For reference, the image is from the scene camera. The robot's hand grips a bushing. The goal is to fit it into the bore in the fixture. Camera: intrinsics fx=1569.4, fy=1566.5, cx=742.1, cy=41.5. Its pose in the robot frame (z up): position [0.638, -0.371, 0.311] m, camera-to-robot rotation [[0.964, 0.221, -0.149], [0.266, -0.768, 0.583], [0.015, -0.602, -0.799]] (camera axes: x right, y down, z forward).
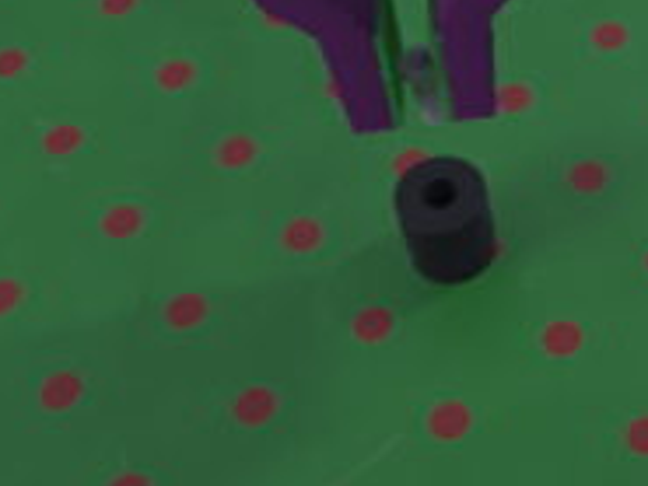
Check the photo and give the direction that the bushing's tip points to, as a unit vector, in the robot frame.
[0.11, -0.05, -0.99]

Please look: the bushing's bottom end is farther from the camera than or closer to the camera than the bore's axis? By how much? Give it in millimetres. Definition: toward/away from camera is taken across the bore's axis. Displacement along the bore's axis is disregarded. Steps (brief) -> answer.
Tip at [438, 112], bore at [439, 193]
Gap along the axis ≈ 22.7 mm
Pushed straight in, it lands at [452, 171]
Its miss has a component of 17.4 px farther from the camera
Scale that way ≈ 3.9 px/mm
Offset = 17.4 / 3.9 = 4.5 mm
So: farther, 4.5 mm

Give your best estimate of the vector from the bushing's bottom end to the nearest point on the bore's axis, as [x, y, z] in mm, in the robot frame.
[-0.7, -5.9, 0.0]

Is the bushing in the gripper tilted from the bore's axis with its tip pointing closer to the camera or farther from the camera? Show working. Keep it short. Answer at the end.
If it were straight, the bushing would be seen about 36° from end-on
It's seen about 42° from end-on
Its top leans 42 - 36 = 6° farther from the camera, so its tip points closer to the camera
So: closer

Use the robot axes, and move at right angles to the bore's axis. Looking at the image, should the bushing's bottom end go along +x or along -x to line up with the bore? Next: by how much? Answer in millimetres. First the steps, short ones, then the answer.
Move right ≈ -3.9 mm, along [0.83, 0.56, 0.00]
Move farther from the camera ≈ -4.5 mm, along [-0.56, 0.83, 0.00]
x: -3.9 × 0.83 + -4.5 × -0.56 = -0.7 mm
So: -x, 0.7 mm

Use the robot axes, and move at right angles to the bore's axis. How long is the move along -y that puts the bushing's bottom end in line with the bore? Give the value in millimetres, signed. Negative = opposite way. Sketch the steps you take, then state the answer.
Move right ≈ -3.9 mm, along [0.83, 0.56, 0.00]
Move farther from the camera ≈ -4.5 mm, along [-0.56, 0.83, 0.00]
y: -3.9 × 0.56 + -4.5 × 0.83 = -5.9 mm
So: 5.9

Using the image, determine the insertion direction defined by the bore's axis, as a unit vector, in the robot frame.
[0.00, 0.00, -1.00]

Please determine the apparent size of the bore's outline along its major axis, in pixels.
37 px

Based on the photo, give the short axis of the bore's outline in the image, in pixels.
30 px

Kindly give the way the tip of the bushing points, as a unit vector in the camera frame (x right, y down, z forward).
[0.08, 0.66, 0.75]

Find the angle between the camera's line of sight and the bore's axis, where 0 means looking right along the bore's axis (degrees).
33 degrees

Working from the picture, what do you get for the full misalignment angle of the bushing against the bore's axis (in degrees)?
7 degrees
